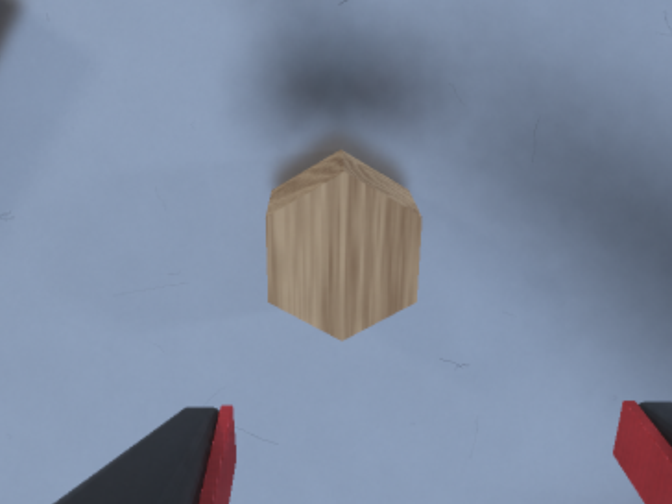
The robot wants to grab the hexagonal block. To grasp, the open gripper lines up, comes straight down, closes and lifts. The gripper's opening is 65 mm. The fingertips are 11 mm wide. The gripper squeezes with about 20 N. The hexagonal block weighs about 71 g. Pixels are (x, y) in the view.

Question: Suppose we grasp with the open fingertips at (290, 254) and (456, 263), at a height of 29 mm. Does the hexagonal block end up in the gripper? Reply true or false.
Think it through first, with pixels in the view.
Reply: Way in: a finger hits the hexagonal block at (285, 251).
Answer: false
